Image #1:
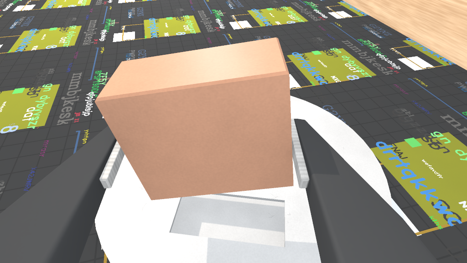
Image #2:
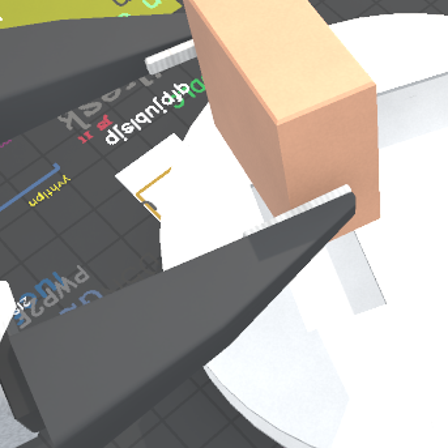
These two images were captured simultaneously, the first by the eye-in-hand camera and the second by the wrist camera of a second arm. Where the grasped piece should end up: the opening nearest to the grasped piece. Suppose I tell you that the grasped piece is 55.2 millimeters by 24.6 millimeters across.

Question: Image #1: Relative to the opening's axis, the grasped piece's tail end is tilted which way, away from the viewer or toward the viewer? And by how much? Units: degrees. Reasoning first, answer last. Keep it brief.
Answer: If it were straight, the grasped piece would be seen about 41° from end-on
It's seen about 44° from end-on
Its tail end leans 44 - 41 = 3° away from the viewer, so its lower end points toward the viewer
Final answer: 3° away
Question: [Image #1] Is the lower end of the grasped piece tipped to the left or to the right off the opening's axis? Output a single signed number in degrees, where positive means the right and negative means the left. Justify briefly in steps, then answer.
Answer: Lower end at (221,170)
30 mm back along its center line: (205,112)
If it were straight, that would be at (219,113)
The difference has a component of 13.8 px to the left
At about 2.89 px/mm, that's 13.8 / 2.89 = 4.8 mm
Its tail end leans asin(4.8 / 30) = 9° that way, so its lower end points to the right
Final answer: 9
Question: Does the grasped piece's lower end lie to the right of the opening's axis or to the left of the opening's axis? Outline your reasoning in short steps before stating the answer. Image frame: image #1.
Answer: Lower end at (221,170), opening at (229,215)
Gap along the axis ≈ 40.6 mm
Pushed straight in, it lands at (224,222)
Its miss has a component of 5.9 px to the left
Scale that way ≈ 1.93 px/mm
Offset = 5.9 / 1.93 = 3.1 mm
Final answer: left
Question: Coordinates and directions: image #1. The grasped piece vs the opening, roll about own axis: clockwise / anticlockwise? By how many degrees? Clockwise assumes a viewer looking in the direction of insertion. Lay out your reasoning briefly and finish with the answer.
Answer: Across its lower end, its midline runs from (160,177) to (286,163)
Matched to the opening, that would run from (162,170) to (287,169)
So it's rolled about 8° anticlockwise
Final answer: 8° anticlockwise
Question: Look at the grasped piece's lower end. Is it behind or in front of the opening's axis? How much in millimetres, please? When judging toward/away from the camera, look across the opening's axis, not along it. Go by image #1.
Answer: 3.7 mm in front
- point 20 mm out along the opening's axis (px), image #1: (229,192)
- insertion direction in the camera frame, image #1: [0.00, 0.75, 0.66]
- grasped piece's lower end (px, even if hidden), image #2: (294,171)
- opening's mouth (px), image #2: (316,242)
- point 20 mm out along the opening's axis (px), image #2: (313,211)
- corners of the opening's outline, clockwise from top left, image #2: (249,184), (323,161), (387,303), (307,332)
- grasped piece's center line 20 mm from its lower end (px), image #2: (286,119)
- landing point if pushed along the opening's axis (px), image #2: (301,240)
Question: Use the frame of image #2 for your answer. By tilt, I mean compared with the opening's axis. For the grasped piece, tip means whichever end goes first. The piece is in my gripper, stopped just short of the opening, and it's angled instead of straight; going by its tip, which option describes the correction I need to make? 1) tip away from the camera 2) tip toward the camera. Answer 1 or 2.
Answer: 1
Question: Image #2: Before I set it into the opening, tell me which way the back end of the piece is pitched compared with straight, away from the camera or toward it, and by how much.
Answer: Away from the camera by 9°
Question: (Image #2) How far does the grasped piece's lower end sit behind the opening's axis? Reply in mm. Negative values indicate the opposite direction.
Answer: 1.2
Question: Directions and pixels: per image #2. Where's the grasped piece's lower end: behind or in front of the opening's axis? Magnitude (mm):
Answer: 1.2 mm behind
